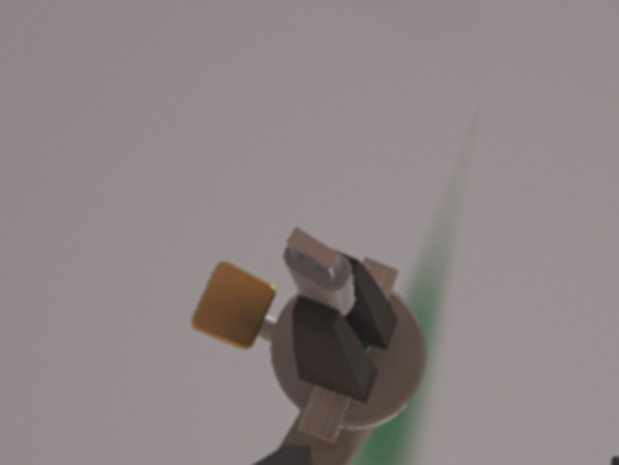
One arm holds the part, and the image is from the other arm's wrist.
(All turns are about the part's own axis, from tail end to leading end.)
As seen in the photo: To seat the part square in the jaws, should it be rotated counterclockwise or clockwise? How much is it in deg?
10° counterclockwise

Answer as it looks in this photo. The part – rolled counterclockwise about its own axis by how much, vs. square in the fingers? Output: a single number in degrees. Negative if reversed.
-10

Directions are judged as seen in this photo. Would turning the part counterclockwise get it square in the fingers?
Yes

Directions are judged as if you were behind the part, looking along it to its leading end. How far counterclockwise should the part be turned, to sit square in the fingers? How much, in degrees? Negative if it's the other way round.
-10
